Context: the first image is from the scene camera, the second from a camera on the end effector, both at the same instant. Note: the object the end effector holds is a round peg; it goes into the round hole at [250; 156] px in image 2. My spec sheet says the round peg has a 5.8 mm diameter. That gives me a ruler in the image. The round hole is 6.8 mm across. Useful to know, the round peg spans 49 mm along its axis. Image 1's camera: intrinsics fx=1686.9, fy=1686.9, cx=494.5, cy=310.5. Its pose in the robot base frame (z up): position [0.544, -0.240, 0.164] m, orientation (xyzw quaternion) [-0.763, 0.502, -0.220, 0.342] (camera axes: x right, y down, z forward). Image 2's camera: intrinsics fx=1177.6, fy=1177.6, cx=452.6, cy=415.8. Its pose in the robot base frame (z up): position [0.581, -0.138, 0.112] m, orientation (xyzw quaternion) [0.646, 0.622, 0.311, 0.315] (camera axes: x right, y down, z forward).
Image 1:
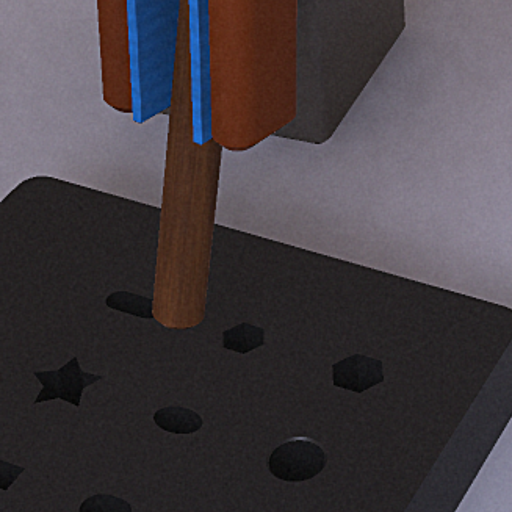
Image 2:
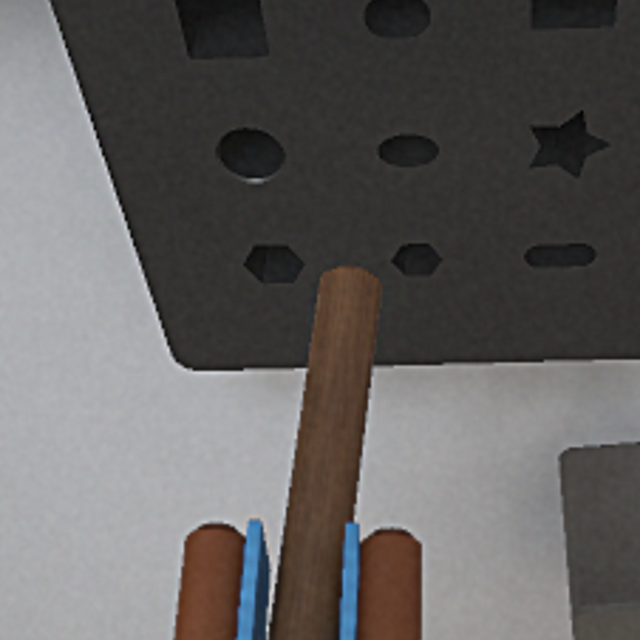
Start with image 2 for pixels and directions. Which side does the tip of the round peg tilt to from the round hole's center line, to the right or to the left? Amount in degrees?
3° right

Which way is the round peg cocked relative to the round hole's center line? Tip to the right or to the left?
Right

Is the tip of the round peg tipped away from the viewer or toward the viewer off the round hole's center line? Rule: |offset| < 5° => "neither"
Toward

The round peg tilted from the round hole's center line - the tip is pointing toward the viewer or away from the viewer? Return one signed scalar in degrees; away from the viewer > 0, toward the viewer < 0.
-15

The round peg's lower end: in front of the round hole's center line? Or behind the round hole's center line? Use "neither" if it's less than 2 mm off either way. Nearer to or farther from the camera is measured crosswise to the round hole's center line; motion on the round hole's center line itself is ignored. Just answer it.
In front

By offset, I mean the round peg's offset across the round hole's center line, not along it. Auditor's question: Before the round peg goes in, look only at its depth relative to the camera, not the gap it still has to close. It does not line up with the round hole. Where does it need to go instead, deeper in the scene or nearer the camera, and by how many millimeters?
Deeper in the scene, 5.1 mm
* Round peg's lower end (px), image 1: [177, 319]
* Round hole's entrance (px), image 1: [296, 458]
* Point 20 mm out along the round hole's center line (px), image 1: [281, 337]
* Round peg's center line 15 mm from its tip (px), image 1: [188, 204]
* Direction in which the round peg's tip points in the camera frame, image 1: [-0.18, 0.84, 0.52]
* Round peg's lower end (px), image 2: [352, 276]
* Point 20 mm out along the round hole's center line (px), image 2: [231, 293]
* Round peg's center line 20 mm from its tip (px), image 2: [325, 476]
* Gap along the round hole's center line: 20.8 mm
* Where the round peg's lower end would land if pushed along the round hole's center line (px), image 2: [360, 132]
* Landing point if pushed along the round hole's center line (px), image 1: [200, 445]

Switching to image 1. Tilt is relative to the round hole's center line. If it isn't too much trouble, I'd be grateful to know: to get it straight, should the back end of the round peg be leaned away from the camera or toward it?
Toward

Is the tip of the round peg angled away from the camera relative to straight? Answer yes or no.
no
